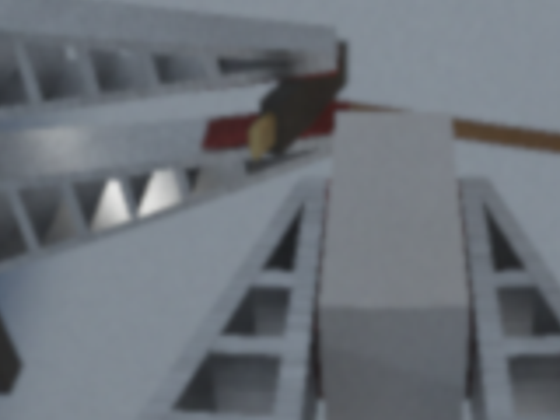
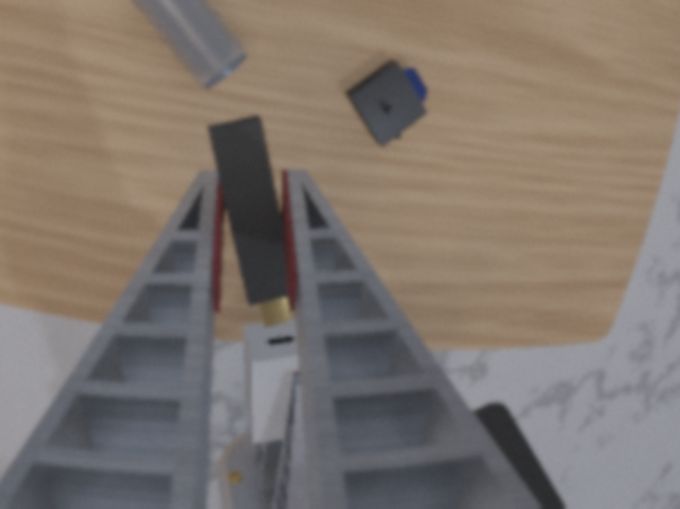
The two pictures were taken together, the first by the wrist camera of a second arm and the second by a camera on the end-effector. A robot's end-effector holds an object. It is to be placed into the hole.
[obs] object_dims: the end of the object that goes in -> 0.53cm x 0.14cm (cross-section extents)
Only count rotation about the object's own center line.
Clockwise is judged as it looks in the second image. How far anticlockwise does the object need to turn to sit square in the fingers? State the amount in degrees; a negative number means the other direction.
-9
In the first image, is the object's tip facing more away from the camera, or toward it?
Toward
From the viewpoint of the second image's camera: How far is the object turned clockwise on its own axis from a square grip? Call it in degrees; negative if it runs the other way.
-9
